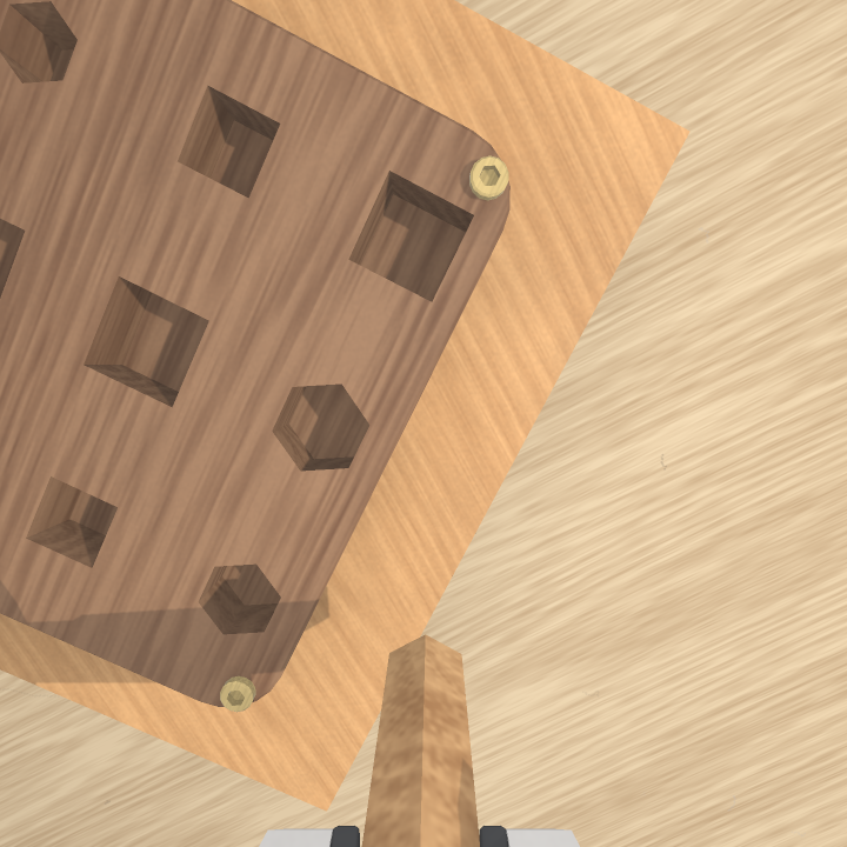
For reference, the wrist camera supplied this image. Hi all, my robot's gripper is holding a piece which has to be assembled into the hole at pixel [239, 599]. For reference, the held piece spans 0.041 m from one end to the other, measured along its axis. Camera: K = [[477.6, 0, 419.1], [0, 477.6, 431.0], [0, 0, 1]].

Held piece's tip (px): (425, 670)
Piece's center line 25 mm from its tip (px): (421, 838)
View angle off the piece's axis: 36°
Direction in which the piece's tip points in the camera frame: [0.03, -0.17, 0.99]
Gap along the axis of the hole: 11.3 mm
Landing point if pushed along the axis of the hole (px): (424, 629)
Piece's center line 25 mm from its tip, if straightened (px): (428, 831)
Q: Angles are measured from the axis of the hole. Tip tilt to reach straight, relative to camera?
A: 2° away from the camera.
